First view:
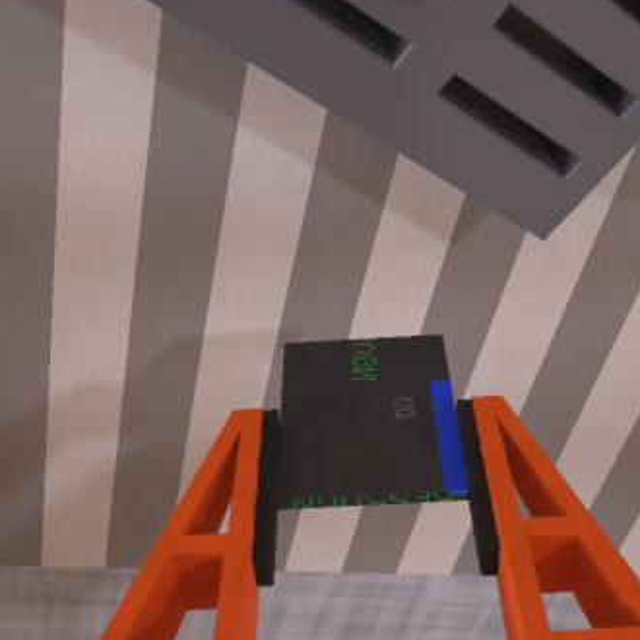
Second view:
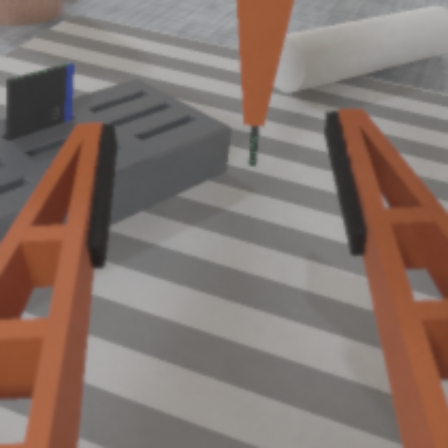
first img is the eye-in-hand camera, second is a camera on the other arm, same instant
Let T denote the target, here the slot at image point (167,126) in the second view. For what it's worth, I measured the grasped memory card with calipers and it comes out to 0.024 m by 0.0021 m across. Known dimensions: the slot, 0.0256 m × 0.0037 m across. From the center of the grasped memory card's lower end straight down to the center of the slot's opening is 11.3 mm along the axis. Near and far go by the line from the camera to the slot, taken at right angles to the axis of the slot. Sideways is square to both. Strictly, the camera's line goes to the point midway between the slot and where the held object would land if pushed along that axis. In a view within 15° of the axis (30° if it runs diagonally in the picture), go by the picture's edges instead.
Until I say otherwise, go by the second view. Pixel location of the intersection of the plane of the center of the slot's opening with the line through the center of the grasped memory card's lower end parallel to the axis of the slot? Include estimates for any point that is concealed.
[248, 175]
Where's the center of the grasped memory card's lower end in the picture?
[253, 142]
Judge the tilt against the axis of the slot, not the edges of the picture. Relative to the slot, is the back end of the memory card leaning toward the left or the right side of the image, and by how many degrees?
Toward the left side, 3 degrees
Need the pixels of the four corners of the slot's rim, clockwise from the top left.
[134, 135], [189, 114], [197, 118], [142, 139]
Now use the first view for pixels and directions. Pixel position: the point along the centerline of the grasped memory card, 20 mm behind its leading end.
[368, 433]
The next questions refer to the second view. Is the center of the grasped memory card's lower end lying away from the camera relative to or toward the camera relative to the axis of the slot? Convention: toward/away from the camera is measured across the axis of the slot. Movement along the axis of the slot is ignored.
Toward
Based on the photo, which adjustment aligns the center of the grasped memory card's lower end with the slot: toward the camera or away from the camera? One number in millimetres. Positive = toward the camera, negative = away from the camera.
-25.2
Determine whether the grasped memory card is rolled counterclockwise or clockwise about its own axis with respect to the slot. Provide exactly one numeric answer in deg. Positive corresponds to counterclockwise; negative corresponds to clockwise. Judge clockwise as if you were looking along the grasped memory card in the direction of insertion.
39
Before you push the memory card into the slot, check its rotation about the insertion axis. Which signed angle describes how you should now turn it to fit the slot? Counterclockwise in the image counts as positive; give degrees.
-39°
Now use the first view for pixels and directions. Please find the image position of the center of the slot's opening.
[512, 129]
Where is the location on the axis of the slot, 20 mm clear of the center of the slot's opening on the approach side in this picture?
[555, 201]
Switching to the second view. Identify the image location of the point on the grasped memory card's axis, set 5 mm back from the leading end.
[254, 127]
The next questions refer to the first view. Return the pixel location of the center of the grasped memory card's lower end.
[363, 343]
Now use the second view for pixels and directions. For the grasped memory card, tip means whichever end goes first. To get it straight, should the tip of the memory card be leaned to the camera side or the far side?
Lean it 7° to the camera side.
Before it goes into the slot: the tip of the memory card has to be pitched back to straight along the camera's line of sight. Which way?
Toward the lens
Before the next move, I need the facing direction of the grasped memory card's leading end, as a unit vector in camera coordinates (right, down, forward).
[-0.03, 0.90, 0.43]
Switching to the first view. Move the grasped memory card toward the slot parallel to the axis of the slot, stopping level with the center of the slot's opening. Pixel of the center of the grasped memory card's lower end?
[352, 298]
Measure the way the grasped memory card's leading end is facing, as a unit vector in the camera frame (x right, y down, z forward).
[-0.01, -0.56, 0.83]
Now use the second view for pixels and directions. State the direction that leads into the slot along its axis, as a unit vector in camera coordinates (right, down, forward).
[-0.10, 0.94, 0.33]
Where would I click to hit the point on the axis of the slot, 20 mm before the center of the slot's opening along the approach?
[172, 71]
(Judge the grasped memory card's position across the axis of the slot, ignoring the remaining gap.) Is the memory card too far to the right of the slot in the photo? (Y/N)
Y
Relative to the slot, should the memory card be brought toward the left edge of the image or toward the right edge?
It should be brought toward the left edge.
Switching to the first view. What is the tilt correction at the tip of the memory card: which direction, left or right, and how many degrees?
Left, 5°
